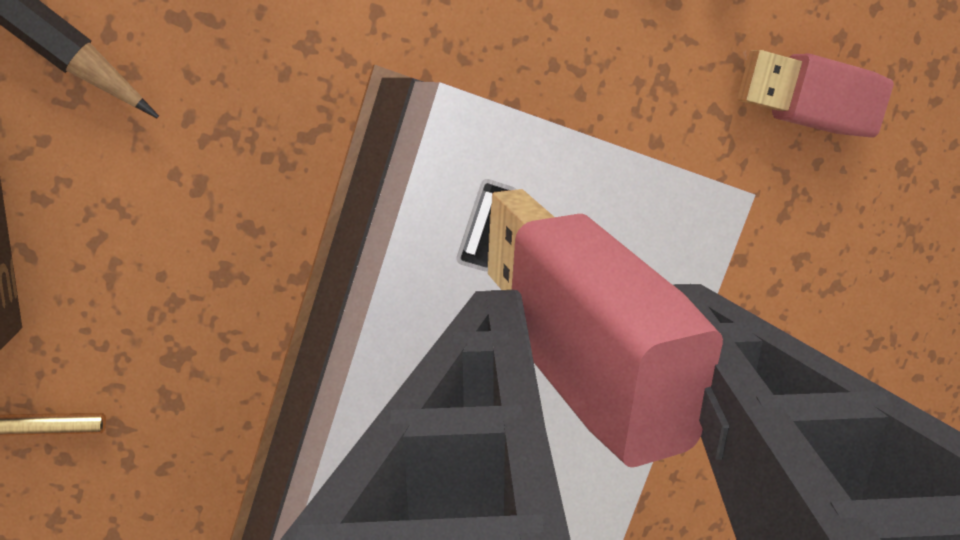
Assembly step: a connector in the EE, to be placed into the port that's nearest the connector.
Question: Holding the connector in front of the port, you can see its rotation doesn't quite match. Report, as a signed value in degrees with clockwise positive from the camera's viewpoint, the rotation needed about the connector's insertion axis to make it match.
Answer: +22 degrees
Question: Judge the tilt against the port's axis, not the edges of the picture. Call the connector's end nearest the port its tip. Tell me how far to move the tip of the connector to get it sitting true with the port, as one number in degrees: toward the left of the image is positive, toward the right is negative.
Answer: -10°
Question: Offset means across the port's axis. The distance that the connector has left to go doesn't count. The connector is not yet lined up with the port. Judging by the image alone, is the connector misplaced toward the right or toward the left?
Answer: Toward the left
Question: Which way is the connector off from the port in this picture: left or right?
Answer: left
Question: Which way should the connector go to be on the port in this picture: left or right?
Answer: right
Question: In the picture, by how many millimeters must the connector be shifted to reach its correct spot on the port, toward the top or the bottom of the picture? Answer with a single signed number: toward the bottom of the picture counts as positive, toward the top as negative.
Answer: +2 mm
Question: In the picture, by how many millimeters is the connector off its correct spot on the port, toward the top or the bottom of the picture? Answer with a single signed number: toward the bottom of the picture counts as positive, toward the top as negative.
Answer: -2 mm
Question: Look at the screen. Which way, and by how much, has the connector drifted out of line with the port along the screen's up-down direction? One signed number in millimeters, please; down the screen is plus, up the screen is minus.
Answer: -2 mm
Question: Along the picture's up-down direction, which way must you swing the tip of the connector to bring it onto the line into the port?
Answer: Downward
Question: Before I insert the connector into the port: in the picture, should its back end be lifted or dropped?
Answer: Lifted
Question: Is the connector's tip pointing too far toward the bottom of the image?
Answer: No
